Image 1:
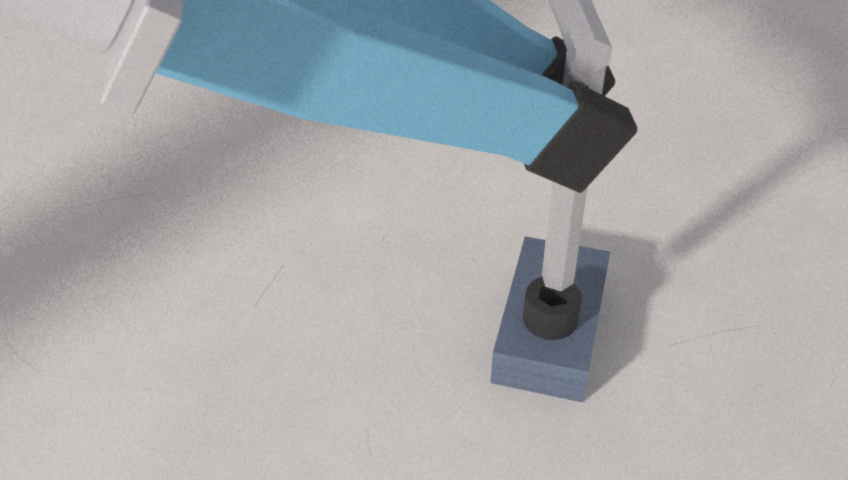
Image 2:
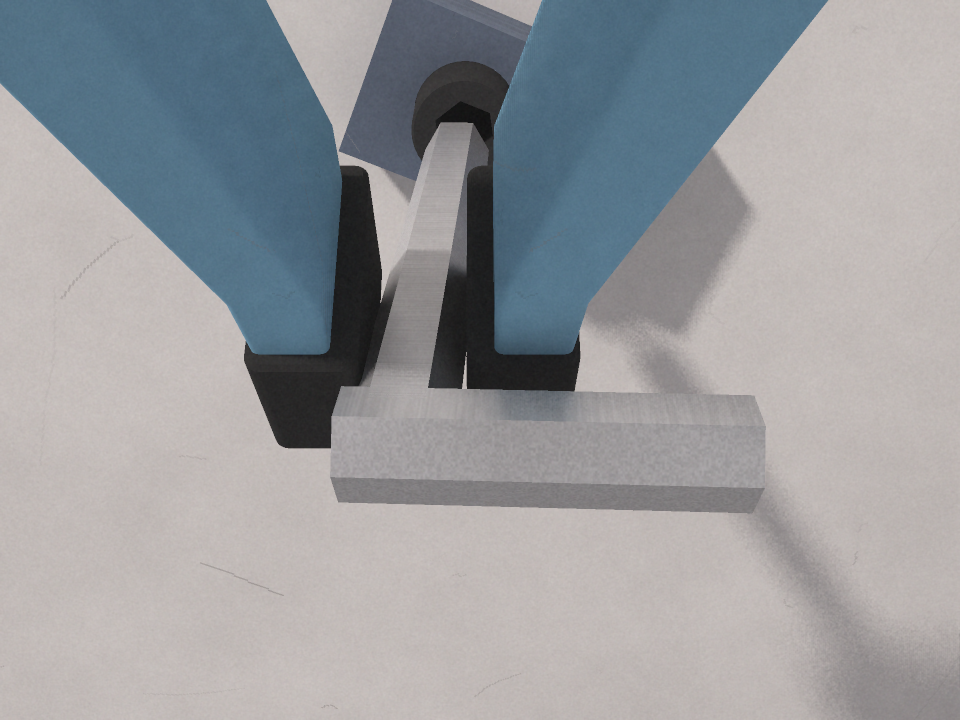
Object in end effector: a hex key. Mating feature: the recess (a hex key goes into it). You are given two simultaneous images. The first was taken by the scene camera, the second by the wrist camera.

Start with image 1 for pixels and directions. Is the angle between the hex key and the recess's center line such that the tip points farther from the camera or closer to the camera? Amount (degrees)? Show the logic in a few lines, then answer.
If it were straight, the hex key would be seen about 44° from end-on
It's seen about 41° from end-on
Its rear end leans 44 - 41 = 3° closer to the camera, so its tip points farther from the camera
Final answer: Farther, 3°
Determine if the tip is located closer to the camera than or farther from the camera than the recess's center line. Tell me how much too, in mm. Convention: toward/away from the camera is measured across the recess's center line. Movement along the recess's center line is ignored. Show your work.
Image 1: tip at (557, 280), recess at (553, 294)
Image 2: tip at (457, 148), recess at (464, 132)
Let g be the gap along the axis, d the offset away from image 1's camera, and s the offset to the right in image 1
s ≈ 0.6 mm
In image 1 it looks 4.6 mm out along the axis: 0.68 g + 0.73 d = 4.6
In image 2 it looks -1.1 mm across the axis (right is positive): 0.96 d - 0.28 s = -1.1
Solving: g = 7.8 mm, d = -1.0 mm
Final answer: Closer, 1.0 mm
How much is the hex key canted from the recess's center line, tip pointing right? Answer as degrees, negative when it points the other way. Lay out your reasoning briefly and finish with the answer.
Tip at (557, 280)
50 mm back along its center line: (573, 155)
If it were straight, that would be at (575, 149)
The difference has a component of 0.6 px left
At about 3.86 px/mm, that's 0.6 / 3.86 = 0.2 mm
Its rear end leans asin(0.2 / 50) = 0° that way
Final answer: 0
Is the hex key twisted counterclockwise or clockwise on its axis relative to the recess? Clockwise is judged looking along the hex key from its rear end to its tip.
Counterclockwise
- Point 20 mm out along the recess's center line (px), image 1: (559, 248)
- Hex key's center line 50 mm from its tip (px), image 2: (431, 279)
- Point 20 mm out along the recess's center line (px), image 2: (463, 173)
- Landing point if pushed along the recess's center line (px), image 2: (458, 133)
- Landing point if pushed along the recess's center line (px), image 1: (555, 297)
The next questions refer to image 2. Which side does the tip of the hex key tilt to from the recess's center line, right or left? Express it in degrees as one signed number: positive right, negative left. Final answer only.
+3
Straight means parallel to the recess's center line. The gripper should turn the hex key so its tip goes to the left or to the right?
So the tip goes to the left.
